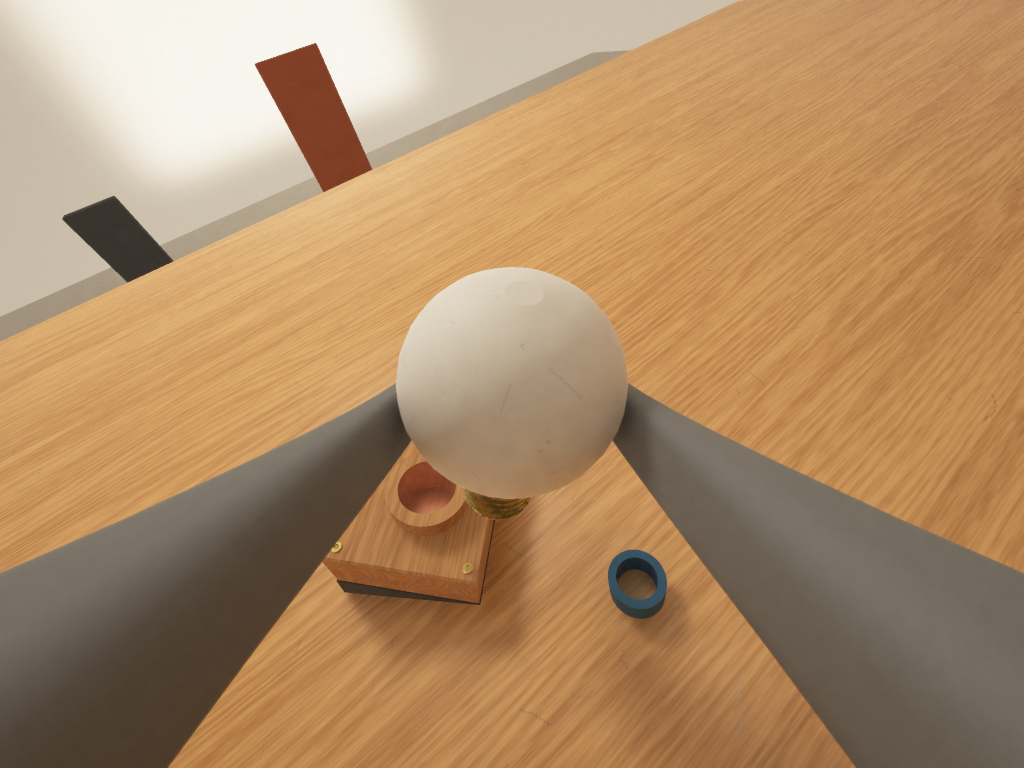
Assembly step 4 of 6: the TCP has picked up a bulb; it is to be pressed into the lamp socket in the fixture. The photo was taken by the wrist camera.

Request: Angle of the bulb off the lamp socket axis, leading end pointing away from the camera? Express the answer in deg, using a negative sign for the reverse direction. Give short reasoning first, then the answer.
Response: If it were straight, the bulb would be seen about 27° from end-on
It's seen about 26° from end-on
Its rear end leans 27 - 26 = 1° nearer to the camera, so its leading end points further from the camera
Final answer: 1
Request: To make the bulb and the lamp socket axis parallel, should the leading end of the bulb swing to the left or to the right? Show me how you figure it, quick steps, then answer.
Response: Leading end at [497, 488]
50 mm back along its center line: [508, 405]
If it were straight, that would be at [501, 402]
The difference has a component of 7.1 px to the right
At about 3.58 px/mm, that's 7.1 / 3.58 = 2.0 mm
Its rear end leans asin(2.0 / 50) = 2° that way, so its leading end points to the left
Final answer: Right
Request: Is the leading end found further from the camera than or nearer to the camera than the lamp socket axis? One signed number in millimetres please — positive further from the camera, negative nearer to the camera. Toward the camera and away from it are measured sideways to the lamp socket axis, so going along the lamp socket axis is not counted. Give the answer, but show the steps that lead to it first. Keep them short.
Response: Leading end at [497, 488], lamp socket at [427, 486]
Gap along the axis ≈ 34.1 mm
Pushed straight in, it lands at [496, 525]
Its miss has a component of 49.4 px nearer to the camera
Scale that way ≈ 2.11 px/mm
Offset = 49.4 / 2.11 = 23.4 mm
Final answer: -23.4
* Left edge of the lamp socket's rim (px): [397, 490]
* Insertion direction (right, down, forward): [-0.04, 0.66, 0.75]
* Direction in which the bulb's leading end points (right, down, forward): [-0.09, 0.65, 0.76]
